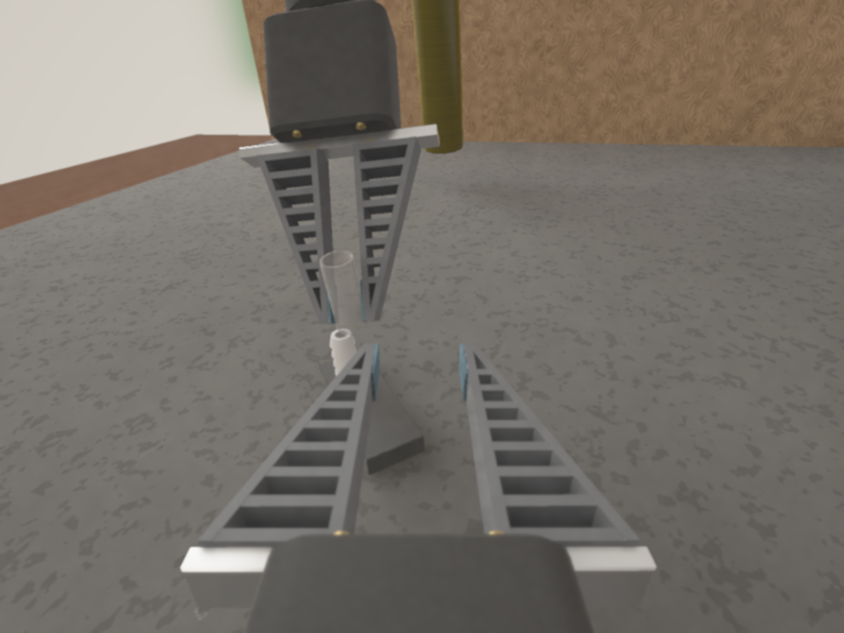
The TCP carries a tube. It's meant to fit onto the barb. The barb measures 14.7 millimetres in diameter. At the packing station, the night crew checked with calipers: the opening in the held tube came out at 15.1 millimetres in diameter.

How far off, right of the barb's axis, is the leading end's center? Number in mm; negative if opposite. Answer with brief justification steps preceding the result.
Leading end at (352, 325), barb at (341, 334)
Gap along the axis ≈ 5.5 mm
Pushed straight on, it lands at (353, 333)
Its miss has a component of 12.6 px right
Scale that way ≈ 1.79 px/mm
Offset = 12.6 / 1.79 = 7.0 mm
Final answer: 7.0

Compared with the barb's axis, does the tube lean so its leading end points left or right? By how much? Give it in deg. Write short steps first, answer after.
Leading end at (352, 325)
30 mm back along its center line: (341, 280)
If it were straight, that would be at (345, 277)
The difference has a component of 3.8 px left
At about 1.94 px/mm, that's 3.8 / 1.94 = 2.0 mm
Its rear end leans asin(2.0 / 30) = 4° that way, so its leading end points right
Final answer: right, 4°

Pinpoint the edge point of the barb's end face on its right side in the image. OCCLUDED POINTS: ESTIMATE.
(351, 332)

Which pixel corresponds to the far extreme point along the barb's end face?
(340, 328)

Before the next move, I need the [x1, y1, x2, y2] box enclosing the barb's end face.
[331, 328, 351, 340]

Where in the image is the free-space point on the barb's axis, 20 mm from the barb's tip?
(335, 303)
